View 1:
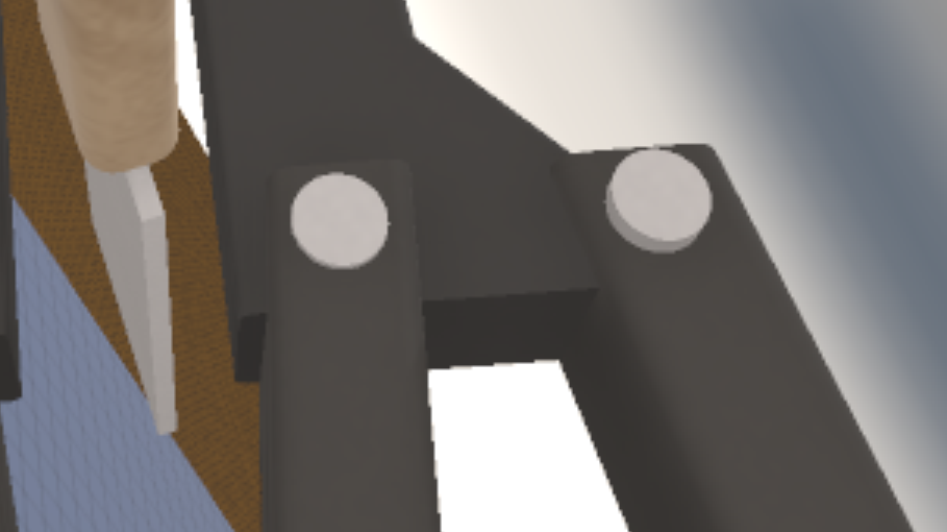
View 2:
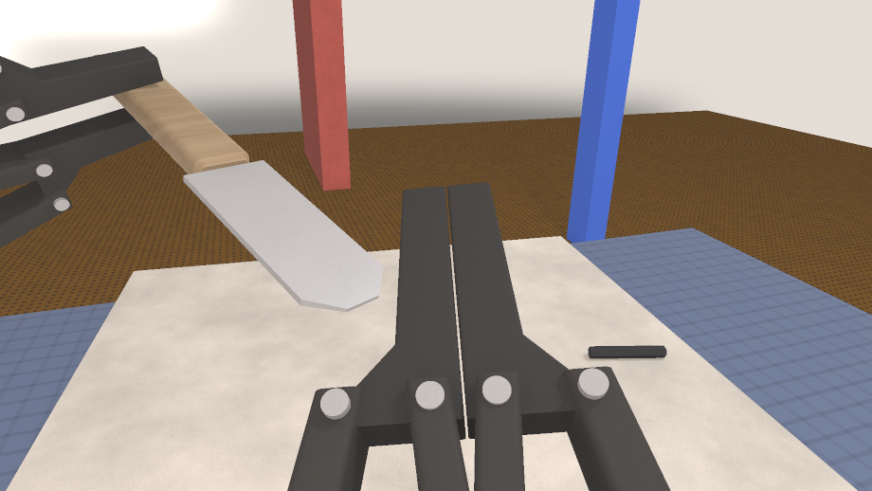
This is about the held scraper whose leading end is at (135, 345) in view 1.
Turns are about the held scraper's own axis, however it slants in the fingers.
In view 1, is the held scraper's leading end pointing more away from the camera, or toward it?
away
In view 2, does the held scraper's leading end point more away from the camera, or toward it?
toward
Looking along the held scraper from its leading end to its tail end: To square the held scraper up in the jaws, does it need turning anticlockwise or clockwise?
anticlockwise
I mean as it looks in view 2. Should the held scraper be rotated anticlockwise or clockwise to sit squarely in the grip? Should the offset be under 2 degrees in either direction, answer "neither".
anticlockwise
